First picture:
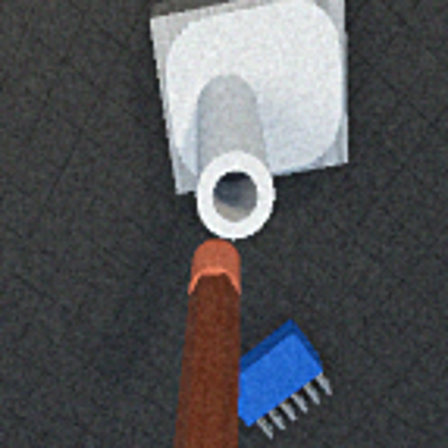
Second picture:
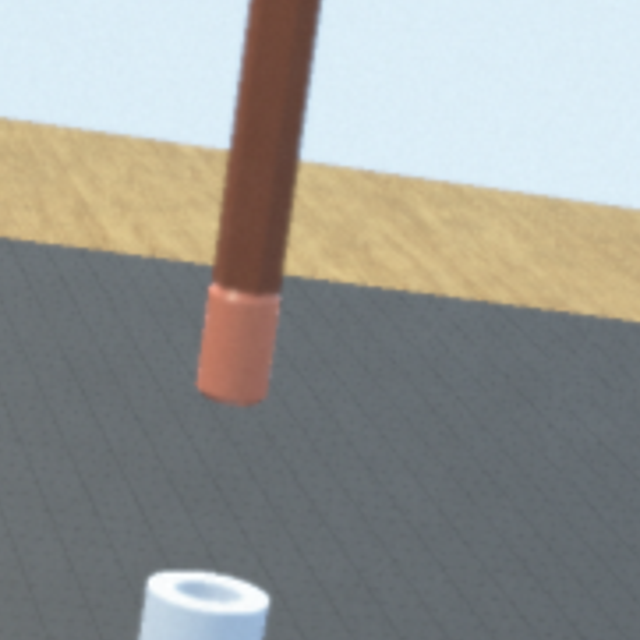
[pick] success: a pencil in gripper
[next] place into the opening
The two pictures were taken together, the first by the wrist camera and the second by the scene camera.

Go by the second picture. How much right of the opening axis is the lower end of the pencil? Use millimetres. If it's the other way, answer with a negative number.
-1.0

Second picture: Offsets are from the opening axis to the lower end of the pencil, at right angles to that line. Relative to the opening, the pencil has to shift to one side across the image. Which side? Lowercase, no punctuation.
right

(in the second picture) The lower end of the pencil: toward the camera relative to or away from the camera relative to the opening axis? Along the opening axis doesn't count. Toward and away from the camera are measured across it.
toward

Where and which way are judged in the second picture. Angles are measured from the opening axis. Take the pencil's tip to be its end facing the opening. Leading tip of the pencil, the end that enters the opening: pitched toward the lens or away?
Away

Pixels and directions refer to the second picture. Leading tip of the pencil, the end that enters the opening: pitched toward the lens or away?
Away
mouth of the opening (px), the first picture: (235, 196)
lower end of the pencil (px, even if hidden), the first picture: (216, 263)
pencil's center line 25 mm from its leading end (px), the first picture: (212, 323)
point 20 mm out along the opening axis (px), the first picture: (238, 232)
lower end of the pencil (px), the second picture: (230, 397)
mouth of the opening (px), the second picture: (208, 591)
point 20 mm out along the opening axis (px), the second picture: (230, 446)
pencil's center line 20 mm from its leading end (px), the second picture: (251, 244)
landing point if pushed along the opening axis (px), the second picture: (199, 601)
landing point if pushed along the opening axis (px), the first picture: (214, 211)

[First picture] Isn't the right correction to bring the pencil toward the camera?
Yes

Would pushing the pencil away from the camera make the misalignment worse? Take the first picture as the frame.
Yes

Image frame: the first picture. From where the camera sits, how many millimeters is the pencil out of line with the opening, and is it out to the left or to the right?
4.5 mm, to the left

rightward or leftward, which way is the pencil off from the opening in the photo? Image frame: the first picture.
leftward
